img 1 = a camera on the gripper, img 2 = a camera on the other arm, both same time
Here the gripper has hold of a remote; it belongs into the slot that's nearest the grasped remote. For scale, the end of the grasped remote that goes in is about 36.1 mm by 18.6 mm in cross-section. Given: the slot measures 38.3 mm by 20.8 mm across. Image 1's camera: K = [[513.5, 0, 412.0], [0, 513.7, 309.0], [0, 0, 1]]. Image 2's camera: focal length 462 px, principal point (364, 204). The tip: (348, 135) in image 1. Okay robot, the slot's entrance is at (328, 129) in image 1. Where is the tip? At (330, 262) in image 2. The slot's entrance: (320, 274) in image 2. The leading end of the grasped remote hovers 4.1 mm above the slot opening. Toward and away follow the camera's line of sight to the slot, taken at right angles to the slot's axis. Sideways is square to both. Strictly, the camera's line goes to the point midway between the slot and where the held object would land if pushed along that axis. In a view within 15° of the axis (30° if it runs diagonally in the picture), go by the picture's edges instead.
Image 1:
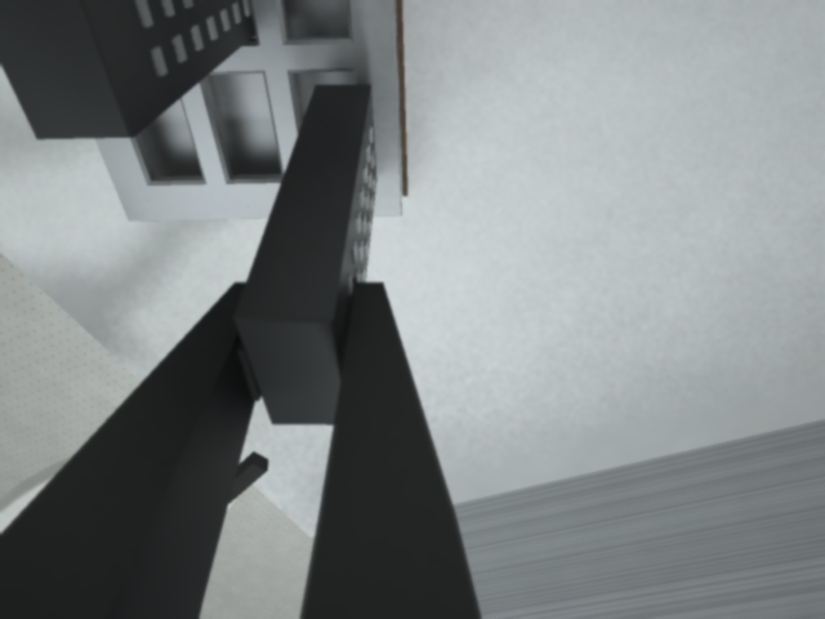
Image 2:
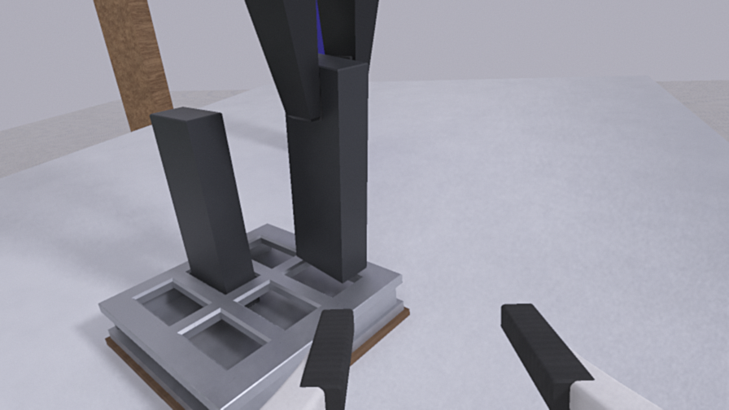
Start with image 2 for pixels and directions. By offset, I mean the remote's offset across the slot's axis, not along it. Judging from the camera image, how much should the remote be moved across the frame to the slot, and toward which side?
6.2 mm toward the left
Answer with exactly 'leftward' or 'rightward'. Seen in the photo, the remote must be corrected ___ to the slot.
leftward
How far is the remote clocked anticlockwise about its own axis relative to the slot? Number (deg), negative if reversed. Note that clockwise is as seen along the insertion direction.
-1.2
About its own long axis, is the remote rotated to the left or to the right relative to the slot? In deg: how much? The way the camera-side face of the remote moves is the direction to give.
Left, 1.2°
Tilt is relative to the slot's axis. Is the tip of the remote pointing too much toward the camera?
No
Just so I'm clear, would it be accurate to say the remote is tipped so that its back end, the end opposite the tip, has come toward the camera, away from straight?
Yes
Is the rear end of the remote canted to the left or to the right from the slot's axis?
Right
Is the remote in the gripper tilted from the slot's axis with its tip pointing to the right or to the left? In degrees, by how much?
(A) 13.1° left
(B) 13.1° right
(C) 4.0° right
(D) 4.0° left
D
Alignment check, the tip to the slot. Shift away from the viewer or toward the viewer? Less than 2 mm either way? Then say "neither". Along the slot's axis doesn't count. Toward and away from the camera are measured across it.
Toward
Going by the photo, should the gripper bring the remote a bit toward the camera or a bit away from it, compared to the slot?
A bit toward the camera, 4.3 mm.
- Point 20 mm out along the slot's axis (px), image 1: (321, 150)
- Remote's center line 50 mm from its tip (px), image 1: (331, 216)
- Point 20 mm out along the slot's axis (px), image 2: (316, 242)
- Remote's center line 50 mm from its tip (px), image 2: (328, 180)
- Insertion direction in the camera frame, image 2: [0.08, 0.91, 0.40]
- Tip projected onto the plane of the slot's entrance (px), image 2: (331, 269)
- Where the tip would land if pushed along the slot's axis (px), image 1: (349, 131)
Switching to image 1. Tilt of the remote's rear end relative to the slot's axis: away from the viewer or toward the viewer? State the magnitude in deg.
Away, 6.5°
